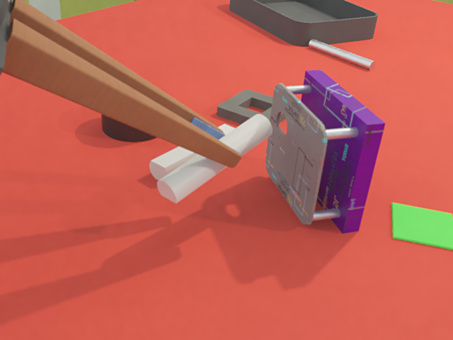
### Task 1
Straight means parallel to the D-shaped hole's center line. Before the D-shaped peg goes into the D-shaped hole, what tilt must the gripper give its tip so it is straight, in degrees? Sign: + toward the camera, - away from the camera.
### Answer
+19°
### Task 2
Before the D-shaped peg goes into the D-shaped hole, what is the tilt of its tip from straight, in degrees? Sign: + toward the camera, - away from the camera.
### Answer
-19°
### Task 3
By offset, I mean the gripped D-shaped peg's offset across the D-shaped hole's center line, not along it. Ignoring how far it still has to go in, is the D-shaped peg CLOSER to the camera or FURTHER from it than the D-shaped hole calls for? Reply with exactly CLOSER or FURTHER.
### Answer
CLOSER
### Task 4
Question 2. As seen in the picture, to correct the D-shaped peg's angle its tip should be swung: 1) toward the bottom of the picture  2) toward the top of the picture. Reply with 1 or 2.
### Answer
1
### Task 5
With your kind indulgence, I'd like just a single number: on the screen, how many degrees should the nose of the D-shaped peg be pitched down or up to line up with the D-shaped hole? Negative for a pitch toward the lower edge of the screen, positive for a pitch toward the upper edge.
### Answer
-24°
